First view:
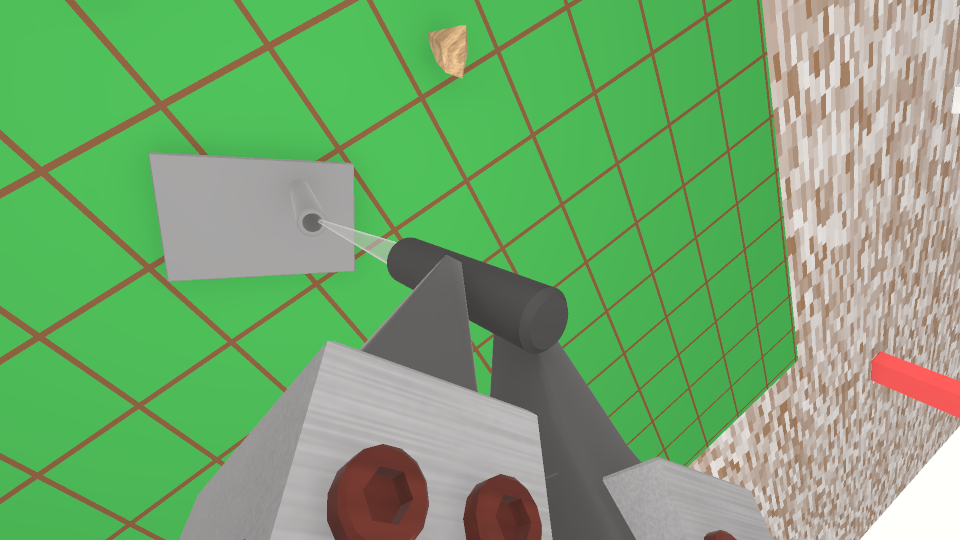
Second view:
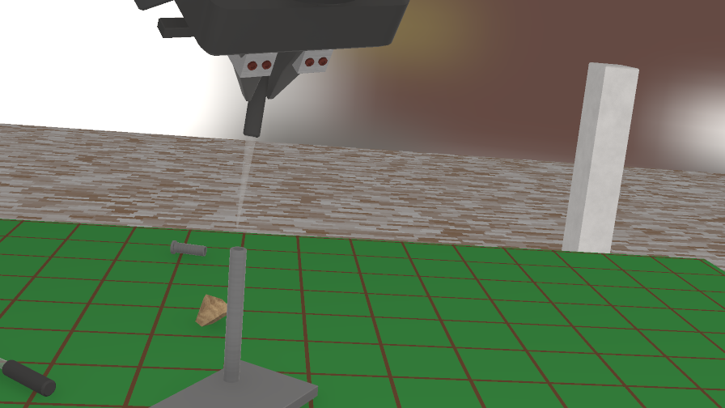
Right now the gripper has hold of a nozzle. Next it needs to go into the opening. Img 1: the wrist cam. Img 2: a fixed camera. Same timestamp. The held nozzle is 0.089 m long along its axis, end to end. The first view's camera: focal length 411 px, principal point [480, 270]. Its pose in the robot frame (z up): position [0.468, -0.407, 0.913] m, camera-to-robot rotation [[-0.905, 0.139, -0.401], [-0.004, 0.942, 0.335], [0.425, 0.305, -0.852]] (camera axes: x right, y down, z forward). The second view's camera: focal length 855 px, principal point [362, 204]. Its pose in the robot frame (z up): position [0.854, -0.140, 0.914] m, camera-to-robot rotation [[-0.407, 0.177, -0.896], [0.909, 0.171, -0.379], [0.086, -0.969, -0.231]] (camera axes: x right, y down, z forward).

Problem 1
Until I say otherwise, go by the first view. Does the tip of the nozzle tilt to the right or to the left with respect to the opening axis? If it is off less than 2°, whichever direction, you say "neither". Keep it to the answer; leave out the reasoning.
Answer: Left
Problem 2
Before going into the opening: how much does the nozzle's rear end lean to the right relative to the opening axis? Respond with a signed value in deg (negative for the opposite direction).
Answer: 14
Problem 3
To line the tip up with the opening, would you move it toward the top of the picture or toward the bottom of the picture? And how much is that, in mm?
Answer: 2.7 mm down
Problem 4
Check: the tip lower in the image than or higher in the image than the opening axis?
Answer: Higher
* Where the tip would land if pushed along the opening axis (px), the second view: [235, 247]
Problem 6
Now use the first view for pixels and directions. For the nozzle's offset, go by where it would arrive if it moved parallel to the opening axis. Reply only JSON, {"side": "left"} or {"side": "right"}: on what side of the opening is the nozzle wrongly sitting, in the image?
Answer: {"side": "right"}
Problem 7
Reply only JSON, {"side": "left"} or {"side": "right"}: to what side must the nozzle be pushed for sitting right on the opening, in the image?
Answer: {"side": "left"}
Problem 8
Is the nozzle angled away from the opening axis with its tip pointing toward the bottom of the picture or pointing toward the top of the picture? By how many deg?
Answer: 1° down
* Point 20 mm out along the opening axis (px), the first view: [318, 237]
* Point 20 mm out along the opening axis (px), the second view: [240, 213]
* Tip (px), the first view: [319, 221]
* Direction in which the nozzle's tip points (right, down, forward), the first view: [-0.63, -0.24, 0.74]
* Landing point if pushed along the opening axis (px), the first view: [316, 213]
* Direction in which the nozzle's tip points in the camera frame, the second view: [-0.16, 0.99, 0.00]
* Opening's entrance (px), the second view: [238, 248]
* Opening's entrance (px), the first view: [312, 222]
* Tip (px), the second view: [236, 227]
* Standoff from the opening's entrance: 11.4 mm
